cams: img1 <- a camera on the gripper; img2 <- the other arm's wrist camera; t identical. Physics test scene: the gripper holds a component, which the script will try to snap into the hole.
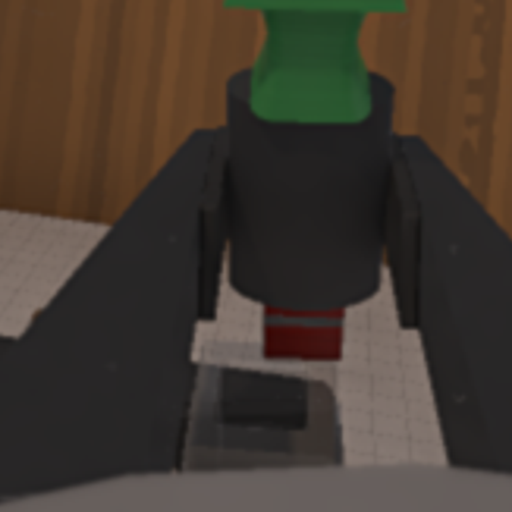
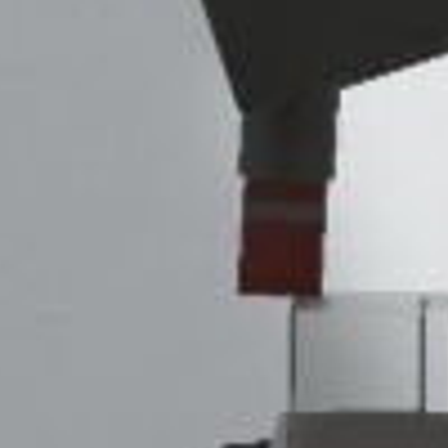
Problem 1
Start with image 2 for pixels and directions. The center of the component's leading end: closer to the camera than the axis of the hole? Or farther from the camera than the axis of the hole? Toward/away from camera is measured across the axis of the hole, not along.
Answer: farther
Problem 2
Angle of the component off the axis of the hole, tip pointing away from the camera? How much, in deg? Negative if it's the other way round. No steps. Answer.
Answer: 0
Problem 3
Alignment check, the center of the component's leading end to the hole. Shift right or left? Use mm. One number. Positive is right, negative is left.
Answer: +8.3
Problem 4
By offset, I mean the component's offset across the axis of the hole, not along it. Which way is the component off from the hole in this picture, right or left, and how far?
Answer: Left, 8.3 mm
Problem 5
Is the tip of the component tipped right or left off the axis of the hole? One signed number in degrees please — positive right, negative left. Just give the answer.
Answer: -3
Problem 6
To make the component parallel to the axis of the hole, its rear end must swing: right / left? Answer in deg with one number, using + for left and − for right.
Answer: +3
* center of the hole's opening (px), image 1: (264, 394)
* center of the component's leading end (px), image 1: (302, 335)
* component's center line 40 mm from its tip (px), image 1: (310, 86)
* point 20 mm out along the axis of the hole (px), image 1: (267, 266)
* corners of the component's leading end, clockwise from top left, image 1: (266, 310), (338, 313), (340, 361), (264, 359)
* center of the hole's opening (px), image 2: (375, 300)
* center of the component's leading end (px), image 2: (279, 291)
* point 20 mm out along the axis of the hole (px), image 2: (374, 63)
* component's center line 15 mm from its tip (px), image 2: (289, 119)
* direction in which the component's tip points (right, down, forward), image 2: [-0.06, 0.99, -0.15]
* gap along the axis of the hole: 0.4 mm
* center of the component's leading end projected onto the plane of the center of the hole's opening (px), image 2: (279, 295)
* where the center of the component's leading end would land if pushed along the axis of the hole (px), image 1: (302, 337)
